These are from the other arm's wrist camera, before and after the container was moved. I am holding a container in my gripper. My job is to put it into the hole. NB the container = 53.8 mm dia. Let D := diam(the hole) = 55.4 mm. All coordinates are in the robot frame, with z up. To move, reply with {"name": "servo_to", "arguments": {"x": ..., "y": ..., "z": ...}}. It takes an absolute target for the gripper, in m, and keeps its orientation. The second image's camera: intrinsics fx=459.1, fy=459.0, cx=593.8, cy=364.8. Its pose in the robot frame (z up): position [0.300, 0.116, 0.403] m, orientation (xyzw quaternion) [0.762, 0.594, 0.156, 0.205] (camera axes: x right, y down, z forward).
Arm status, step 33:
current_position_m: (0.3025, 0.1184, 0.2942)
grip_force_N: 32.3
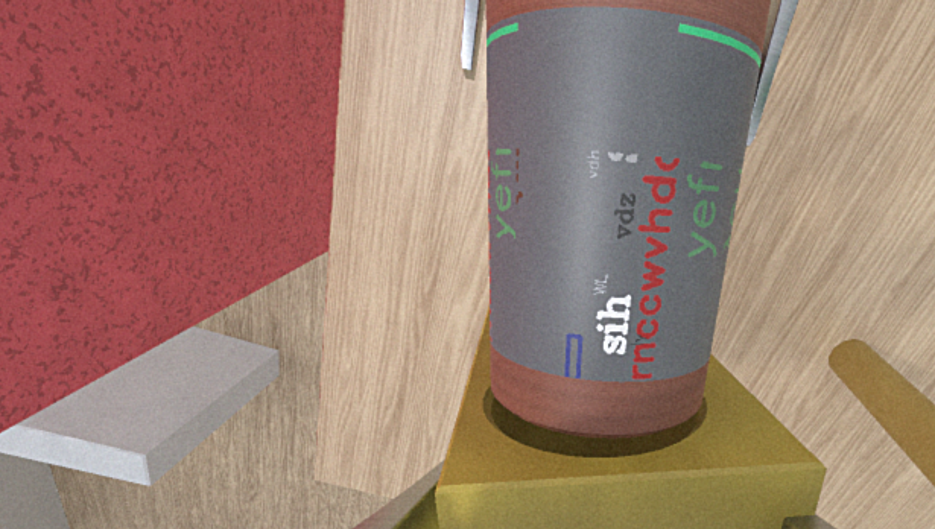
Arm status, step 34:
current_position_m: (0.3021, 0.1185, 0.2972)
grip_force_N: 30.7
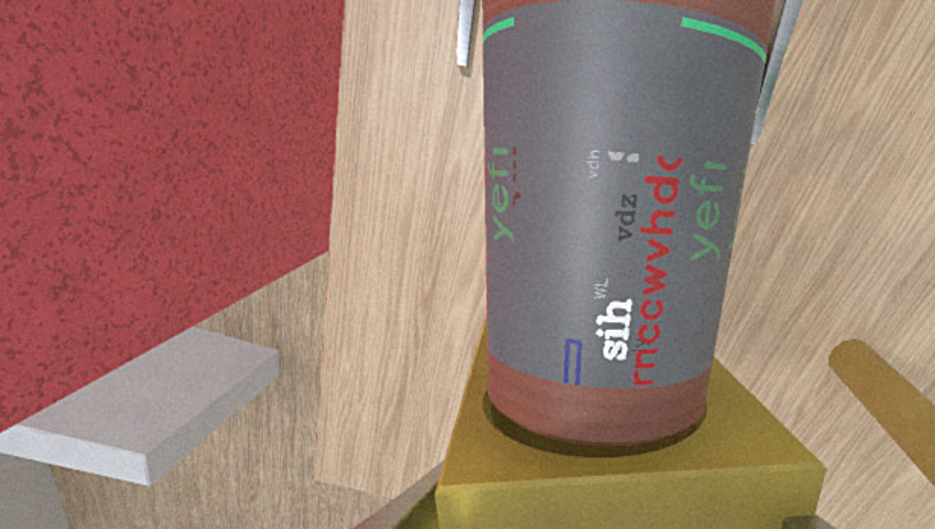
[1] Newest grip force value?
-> 30.7 N
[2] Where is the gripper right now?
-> (0.3021, 0.1185, 0.2972)
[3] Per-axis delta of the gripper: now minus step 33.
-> (-0.0004, 0.0001, 0.0030)
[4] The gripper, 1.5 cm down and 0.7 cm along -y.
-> {"name": "servo_to", "arguments": {"x": 0.3021, "y": 0.1115, "z": 0.2822}}
